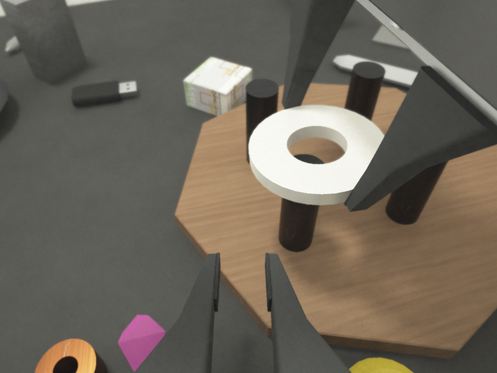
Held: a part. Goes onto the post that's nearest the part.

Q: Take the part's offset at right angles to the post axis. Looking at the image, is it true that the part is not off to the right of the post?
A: No
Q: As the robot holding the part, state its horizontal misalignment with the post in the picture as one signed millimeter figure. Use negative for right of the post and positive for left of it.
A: -3.2 mm
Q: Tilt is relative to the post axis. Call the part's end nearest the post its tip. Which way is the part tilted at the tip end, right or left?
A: Right
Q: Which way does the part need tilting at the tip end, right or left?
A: Left
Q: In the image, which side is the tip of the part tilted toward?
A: Right
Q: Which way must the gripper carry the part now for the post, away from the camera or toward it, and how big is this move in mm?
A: Toward the camera, 4.3 mm.
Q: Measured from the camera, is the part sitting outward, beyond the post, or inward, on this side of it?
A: Outward
